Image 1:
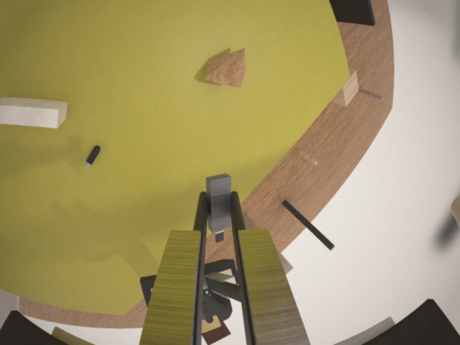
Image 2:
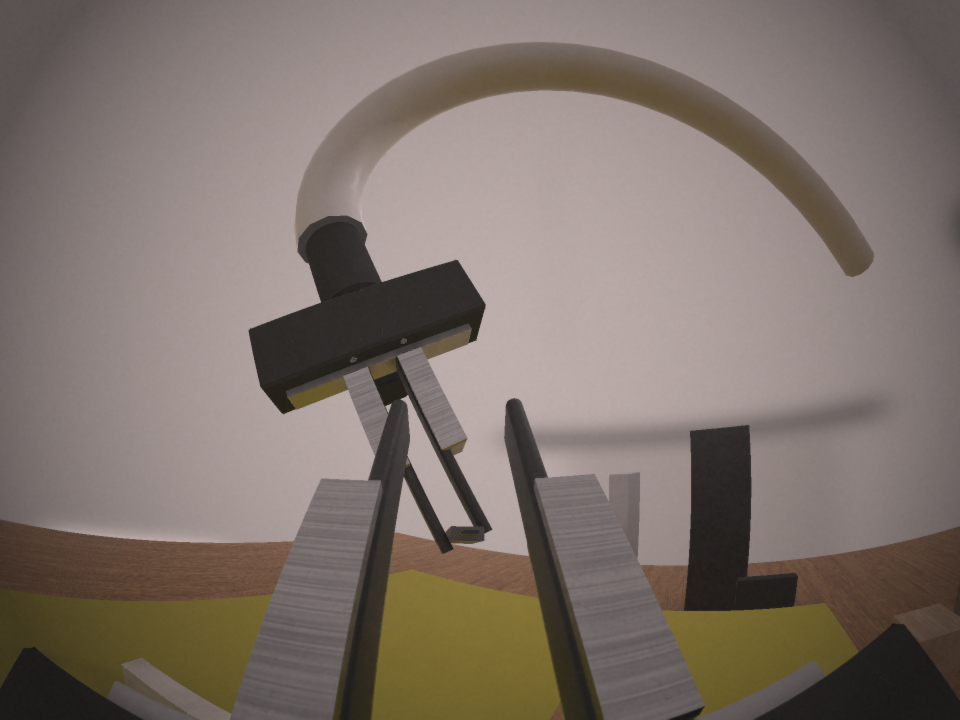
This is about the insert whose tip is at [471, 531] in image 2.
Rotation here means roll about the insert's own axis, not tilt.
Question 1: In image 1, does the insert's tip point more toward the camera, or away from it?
Away

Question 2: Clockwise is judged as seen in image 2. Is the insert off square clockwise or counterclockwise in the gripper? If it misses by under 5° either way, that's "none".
Clockwise

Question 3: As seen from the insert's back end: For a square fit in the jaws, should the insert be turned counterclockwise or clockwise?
Clockwise

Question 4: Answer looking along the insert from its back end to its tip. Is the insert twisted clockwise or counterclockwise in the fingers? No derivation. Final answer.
Counterclockwise
